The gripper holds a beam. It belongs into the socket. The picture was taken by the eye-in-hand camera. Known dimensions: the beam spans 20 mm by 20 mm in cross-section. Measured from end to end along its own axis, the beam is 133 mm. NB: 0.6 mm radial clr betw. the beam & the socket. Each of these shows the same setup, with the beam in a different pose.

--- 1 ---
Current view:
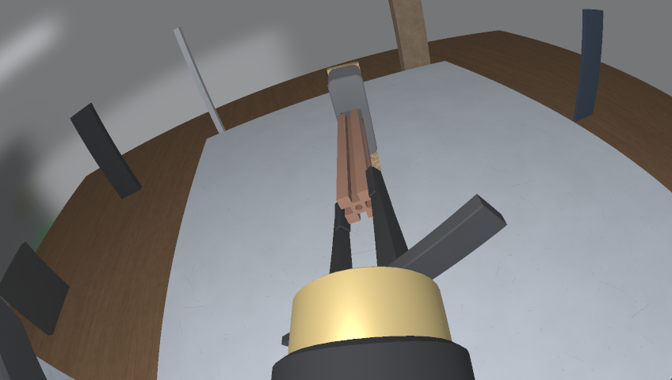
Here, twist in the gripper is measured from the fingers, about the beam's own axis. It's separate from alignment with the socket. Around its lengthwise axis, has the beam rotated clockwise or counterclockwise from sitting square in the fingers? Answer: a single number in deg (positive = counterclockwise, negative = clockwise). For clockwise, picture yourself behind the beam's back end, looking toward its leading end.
-32

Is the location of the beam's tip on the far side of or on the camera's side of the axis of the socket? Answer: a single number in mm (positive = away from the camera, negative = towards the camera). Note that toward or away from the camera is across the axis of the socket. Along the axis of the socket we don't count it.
-6.7

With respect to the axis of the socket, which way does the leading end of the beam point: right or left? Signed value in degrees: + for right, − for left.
0

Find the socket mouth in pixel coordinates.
[352, 119]

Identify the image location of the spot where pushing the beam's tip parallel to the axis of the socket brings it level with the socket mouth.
[350, 114]

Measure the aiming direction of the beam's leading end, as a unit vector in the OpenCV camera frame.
[0.01, -0.58, 0.81]

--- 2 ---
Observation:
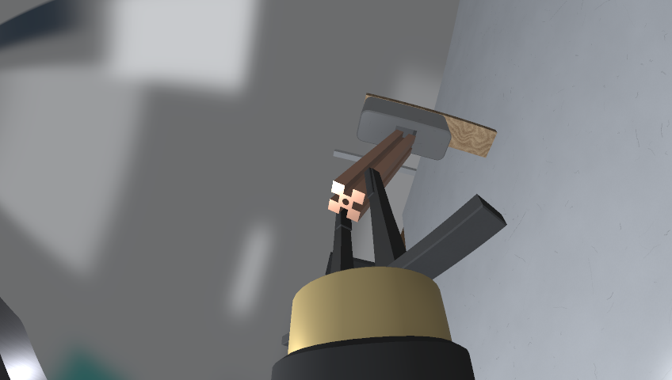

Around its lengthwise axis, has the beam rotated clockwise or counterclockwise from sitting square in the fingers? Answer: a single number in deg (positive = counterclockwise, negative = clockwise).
25

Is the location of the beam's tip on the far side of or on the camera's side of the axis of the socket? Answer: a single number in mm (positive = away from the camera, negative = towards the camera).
1.8

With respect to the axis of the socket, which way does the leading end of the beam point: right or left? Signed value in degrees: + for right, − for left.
14

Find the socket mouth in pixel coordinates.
[403, 137]

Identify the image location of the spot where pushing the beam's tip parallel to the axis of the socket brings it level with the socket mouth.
[403, 139]

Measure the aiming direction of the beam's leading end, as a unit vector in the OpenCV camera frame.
[0.45, -0.40, 0.80]
